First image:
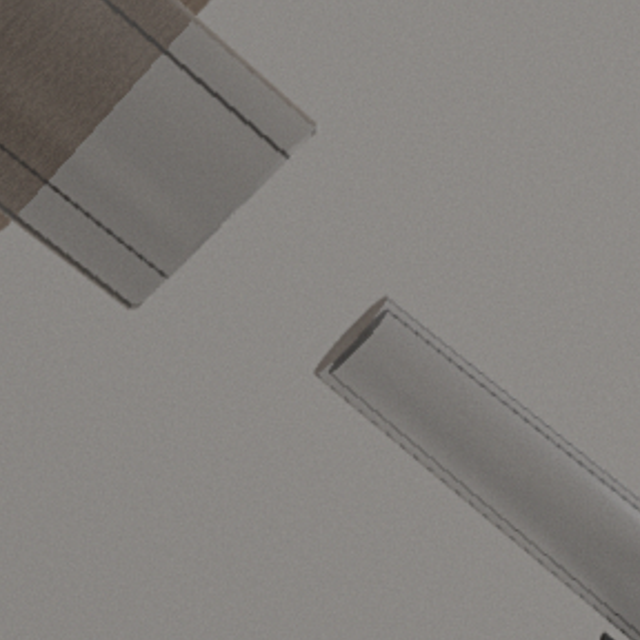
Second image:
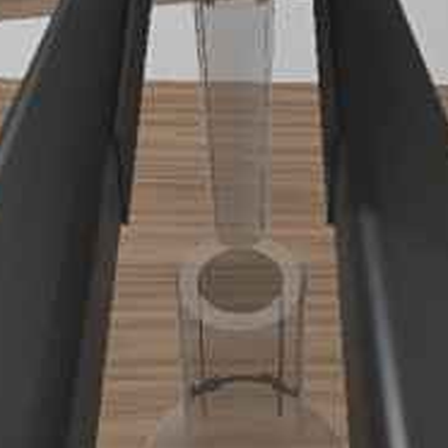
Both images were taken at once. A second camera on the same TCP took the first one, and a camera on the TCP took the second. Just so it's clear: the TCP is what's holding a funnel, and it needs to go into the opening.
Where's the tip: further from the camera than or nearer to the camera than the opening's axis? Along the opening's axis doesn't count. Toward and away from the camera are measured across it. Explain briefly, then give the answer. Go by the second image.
The second image: tip at (239, 228), opening at (240, 280)
The first image: tip at (350, 334), opening at (230, 217)
Let g be the gap along the axis, d the offset away from the second image's camera, and s the offset to the right in the second image
s ≈ 0.0 mm
In the second image it looks 7.4 mm out along the axis: 0.68 g + 0.73 d = 7.4
In the first image it looks 13.3 mm out along the axis: 1.0 g = 13.3
Solving: g = 13.3 mm, d = -2.3 mm
Answer: Nearer
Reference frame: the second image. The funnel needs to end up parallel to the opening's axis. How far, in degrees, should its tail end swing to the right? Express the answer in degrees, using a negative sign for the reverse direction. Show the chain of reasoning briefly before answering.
Tip at (239, 228)
30 mm back along its center line: (235, 67)
If it were straight, that would be at (236, 66)
The difference has a component of 1.3 px to the left
At about 7.42 px/mm, that's 1.3 / 7.42 = 0.2 mm
Its tail end leans asin(0.2 / 30) = 0° that way
Answer: 0
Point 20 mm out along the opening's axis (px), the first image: (418, 372)
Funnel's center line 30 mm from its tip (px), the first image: (609, 545)
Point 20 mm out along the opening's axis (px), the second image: (238, 184)
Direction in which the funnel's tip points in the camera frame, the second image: [0.01, 0.83, 0.55]
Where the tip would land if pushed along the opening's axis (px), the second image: (240, 291)
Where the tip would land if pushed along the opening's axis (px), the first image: (220, 227)
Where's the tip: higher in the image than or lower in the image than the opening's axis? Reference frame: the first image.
Lower
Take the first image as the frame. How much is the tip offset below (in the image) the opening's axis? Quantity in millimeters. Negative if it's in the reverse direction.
1.1
